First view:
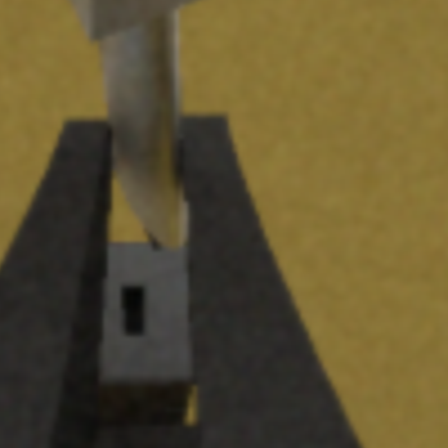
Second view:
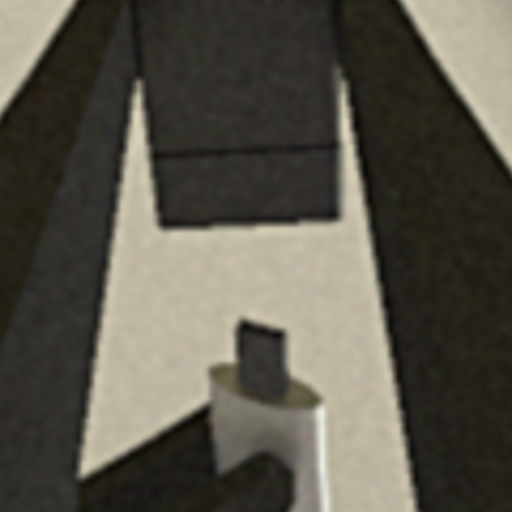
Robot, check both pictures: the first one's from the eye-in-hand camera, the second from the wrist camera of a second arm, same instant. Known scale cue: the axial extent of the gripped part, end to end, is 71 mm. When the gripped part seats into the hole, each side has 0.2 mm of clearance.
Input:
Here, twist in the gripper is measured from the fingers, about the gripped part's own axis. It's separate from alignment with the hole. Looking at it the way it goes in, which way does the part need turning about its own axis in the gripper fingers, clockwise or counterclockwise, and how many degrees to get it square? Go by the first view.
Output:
23° clockwise

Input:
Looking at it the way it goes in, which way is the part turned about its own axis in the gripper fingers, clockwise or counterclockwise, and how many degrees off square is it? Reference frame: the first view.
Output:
23° counterclockwise

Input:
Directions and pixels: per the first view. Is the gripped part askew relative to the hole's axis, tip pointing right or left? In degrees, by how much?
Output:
4° right

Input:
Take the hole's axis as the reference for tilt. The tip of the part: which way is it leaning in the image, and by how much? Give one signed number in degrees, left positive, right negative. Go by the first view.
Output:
-4°

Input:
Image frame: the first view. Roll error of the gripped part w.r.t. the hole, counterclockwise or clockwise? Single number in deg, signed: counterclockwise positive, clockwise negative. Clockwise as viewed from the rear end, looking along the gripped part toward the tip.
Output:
23
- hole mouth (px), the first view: (133, 309)
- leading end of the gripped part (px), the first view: (152, 226)
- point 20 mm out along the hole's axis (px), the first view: (139, 221)
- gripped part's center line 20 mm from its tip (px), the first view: (142, 110)
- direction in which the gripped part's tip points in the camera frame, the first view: [0.05, 0.57, 0.82]
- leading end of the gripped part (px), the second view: (259, 329)
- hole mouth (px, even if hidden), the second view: (248, 177)
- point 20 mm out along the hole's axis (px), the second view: (261, 346)
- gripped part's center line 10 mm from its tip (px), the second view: (265, 410)
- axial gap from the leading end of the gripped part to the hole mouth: 19.1 mm
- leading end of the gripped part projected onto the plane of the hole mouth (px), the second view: (247, 167)
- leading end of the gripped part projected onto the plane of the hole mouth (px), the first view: (144, 310)

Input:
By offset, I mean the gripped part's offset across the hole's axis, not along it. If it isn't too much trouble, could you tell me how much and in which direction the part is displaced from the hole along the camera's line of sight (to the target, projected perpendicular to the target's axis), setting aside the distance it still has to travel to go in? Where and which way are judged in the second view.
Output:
1.1 mm away from the camera

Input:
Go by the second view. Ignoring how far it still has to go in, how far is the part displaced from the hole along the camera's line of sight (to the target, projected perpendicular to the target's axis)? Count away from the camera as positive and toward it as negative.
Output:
+1.1 mm
